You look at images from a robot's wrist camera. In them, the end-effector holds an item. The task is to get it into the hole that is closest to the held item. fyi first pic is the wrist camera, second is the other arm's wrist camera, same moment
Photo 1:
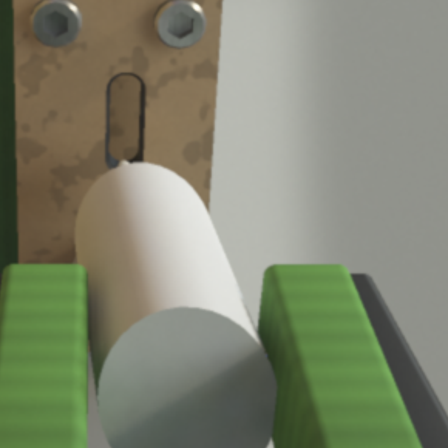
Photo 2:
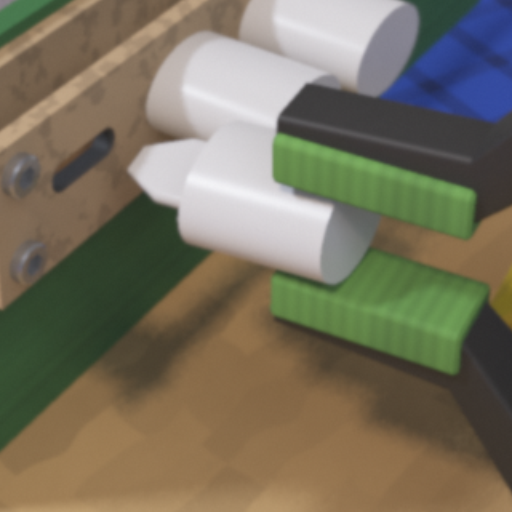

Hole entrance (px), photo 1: (125, 124)
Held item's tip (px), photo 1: (127, 177)
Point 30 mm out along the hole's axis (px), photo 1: (137, 253)
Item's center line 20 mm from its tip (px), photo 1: (154, 276)
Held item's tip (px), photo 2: (137, 159)
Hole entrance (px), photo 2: (84, 159)
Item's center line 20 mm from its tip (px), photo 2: (250, 190)
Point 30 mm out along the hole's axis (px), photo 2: (250, 227)
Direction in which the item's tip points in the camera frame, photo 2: [-0.88, -0.20, 0.42]
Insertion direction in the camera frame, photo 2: [-0.87, -0.30, 0.40]
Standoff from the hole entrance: 6.7 mm
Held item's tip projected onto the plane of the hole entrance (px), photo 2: (101, 145)
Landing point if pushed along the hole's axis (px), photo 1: (125, 153)
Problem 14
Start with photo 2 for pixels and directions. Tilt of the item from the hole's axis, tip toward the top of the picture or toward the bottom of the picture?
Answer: Down
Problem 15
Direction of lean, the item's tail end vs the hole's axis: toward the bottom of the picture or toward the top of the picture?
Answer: Up
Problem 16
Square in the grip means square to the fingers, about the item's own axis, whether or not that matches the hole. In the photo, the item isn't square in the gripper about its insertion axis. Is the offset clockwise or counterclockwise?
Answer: Counterclockwise
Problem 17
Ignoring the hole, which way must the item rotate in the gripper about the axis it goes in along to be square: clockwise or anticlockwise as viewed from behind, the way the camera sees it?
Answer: clockwise
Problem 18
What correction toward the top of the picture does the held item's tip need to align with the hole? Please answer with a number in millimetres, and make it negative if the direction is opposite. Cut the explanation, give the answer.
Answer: -3.0
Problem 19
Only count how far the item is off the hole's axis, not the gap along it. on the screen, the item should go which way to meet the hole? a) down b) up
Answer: a
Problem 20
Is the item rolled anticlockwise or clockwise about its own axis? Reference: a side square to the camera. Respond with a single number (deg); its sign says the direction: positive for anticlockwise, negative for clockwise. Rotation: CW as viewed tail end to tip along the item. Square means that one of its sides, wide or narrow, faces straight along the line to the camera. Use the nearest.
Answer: -35.7
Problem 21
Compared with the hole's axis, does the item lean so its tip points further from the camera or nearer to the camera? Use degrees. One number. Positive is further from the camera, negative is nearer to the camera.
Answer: 2.5
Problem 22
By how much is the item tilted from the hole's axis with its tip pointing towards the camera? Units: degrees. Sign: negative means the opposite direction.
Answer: -2.5
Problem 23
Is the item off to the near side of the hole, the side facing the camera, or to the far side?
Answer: far
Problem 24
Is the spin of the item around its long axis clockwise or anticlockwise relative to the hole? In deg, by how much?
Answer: 15.2° anticlockwise
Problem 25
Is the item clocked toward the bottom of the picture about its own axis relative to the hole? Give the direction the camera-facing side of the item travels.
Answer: Yes
